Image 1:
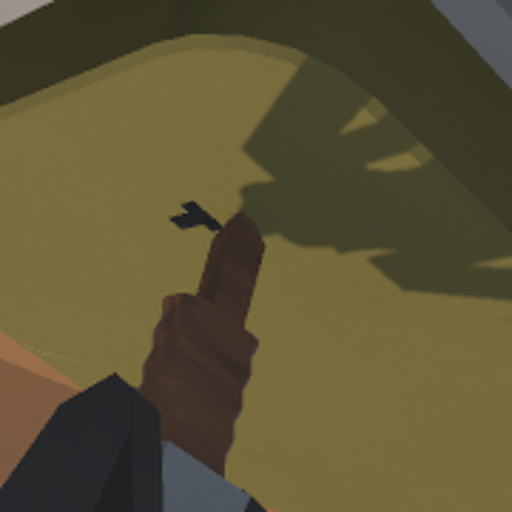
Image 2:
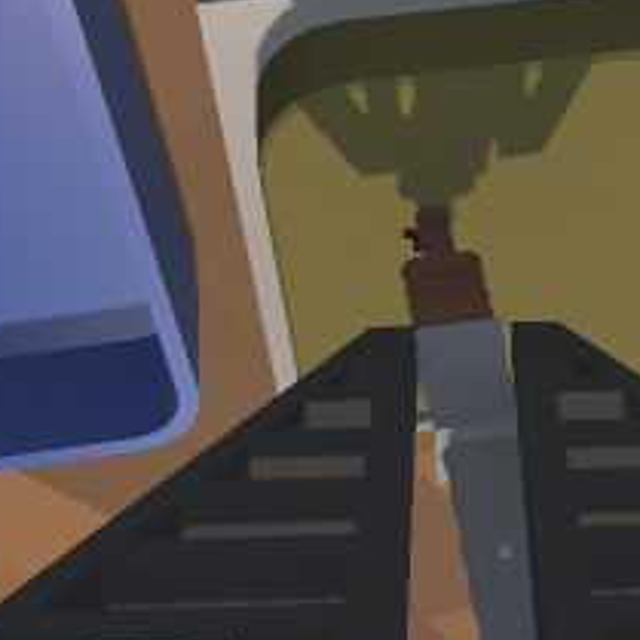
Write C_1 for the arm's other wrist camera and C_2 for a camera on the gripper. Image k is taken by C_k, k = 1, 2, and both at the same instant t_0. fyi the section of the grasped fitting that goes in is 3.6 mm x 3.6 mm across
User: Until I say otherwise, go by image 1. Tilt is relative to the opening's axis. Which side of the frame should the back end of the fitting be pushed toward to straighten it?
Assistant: Left
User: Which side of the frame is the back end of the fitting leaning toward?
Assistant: Right
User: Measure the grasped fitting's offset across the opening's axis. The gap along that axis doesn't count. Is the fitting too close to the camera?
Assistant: Yes.
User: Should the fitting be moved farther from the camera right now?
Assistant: Yes
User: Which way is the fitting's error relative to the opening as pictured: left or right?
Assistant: Right
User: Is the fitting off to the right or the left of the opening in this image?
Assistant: The right
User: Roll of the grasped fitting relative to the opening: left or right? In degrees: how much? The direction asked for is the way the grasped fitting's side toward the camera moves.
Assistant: Can't tell exactly from this view: somewhere between 19° left and 9° right. A closer look or another angle would help.
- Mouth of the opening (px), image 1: [192, 219]
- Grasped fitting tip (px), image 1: [239, 219]
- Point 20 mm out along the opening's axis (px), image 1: [117, 433]
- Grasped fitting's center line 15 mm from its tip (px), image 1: [193, 383]
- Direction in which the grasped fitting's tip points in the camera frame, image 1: [0.28, -0.84, 0.46]
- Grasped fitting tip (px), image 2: [429, 211]
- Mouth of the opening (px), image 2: [420, 239]
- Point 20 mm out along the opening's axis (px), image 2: [440, 366]
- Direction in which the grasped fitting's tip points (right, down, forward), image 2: [-0.15, -0.73, 0.67]
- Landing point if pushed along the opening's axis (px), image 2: [428, 210]
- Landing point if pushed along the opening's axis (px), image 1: [240, 217]
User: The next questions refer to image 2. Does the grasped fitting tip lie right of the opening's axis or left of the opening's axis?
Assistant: Right
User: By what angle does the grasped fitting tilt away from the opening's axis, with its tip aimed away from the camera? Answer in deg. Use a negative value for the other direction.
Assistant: 1
